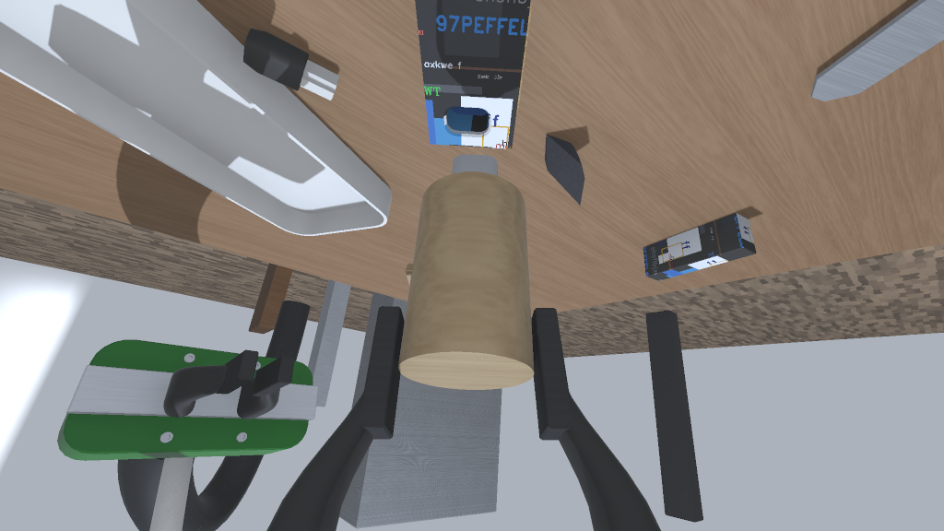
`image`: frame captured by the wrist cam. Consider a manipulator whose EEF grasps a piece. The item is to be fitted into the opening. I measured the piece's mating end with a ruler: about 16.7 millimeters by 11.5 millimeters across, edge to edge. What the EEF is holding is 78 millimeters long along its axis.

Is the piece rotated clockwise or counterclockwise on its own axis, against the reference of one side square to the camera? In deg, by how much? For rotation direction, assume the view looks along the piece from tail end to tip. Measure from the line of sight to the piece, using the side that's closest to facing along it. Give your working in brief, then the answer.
Across its tip, its midline runs from x=454, y=165 to x=496, y=166
Square to the camera, that would run from x=454, y=165 to x=496, y=167
So it's rolled about 1° counterclockwise
Answer: 1° counterclockwise

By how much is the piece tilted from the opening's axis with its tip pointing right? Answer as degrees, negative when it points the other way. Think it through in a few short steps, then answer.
Tip at x=475, y=166
50 mm back along its center line: x=470, y=281
If it were straight, that would be at x=463, y=280
The difference has a component of 7.1 px right
At about 3.26 px/mm, that's 7.1 / 3.26 = 2.2 mm
Its tail end leans asin(2.2 / 50) = 3° that way, so its tip points left
Answer: -3

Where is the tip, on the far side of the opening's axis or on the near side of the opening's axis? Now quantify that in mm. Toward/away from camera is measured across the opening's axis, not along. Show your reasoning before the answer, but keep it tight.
Tip at x=475, y=166, opening at x=467, y=122
Gap along the axis ≈ 26.0 mm
Pushed straight in, it lands at x=479, y=122
Its miss has a component of 1.5 px to the near side
Scale that way ≈ 2.07 px/mm
Offset = 1.5 / 2.07 = 0.7 mm
Answer: 0.7 mm to the near side

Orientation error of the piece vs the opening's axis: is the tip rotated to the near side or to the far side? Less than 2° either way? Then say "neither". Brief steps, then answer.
If it were straight, the piece would be seen about 43° from end-on
It's seen about 43° from end-on
Its tail end leans 43 - 43 = 0°
Answer: neither

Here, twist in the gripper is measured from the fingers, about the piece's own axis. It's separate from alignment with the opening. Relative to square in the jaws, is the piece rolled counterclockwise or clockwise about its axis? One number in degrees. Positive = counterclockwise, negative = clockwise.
0
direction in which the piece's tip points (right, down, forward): [0.04, -0.85, 0.53]
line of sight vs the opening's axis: 37°
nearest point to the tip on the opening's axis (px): x=461, y=165
